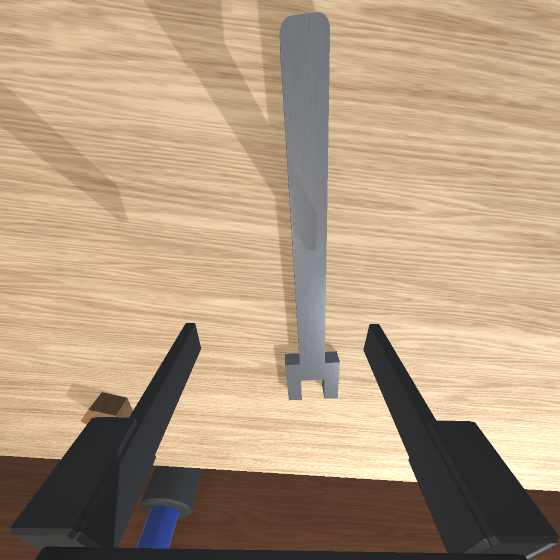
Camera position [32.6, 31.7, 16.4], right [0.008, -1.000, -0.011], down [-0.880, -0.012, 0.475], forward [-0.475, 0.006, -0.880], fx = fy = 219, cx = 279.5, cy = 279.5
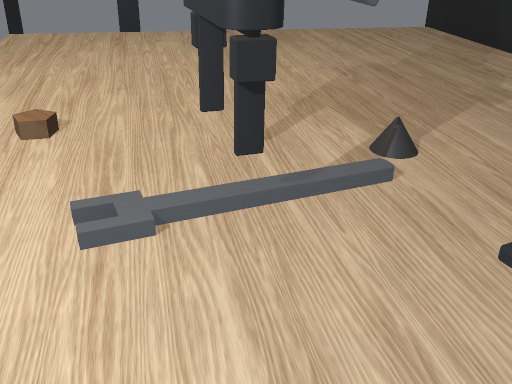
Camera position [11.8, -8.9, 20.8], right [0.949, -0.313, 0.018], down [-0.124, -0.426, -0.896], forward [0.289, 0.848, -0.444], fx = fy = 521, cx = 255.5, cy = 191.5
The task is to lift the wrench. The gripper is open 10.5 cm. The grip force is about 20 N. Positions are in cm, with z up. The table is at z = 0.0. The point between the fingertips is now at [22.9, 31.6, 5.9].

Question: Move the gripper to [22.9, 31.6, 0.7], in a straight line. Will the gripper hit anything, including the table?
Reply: No.

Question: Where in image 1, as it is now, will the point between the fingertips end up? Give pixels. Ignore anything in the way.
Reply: [282, 293]

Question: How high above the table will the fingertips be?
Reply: 0.7 cm

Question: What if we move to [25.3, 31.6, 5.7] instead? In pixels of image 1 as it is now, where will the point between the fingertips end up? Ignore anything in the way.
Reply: [282, 303]

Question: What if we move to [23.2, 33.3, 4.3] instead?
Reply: [257, 316]
